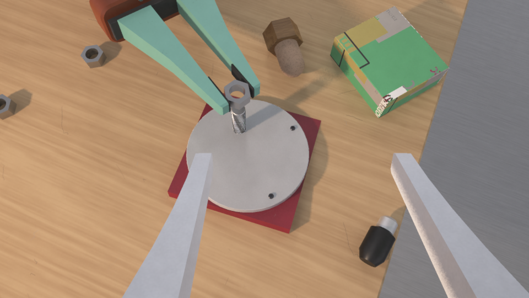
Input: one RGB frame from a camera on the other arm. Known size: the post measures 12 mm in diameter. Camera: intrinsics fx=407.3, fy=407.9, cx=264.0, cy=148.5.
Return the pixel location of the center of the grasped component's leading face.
x=236, y=97
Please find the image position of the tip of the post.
x=238, y=109
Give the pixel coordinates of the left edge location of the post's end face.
x=231, y=109
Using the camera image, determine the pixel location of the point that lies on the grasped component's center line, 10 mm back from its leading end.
x=237, y=91
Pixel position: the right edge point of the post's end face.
x=245, y=108
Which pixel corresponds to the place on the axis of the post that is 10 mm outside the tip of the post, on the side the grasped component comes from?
x=238, y=102
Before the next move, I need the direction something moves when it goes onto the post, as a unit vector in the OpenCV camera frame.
[-0.03, 0.44, 0.90]
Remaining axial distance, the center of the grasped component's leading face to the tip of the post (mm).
13.0 mm
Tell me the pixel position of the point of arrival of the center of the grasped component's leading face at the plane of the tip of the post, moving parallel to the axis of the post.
x=237, y=106
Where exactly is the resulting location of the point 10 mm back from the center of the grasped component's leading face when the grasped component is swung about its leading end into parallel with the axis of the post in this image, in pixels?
x=236, y=90
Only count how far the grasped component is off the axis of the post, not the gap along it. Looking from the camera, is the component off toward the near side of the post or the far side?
Far side
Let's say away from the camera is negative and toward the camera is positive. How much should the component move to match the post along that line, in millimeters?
+2.6 mm
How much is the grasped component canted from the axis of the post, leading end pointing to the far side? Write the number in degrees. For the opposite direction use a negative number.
4.4
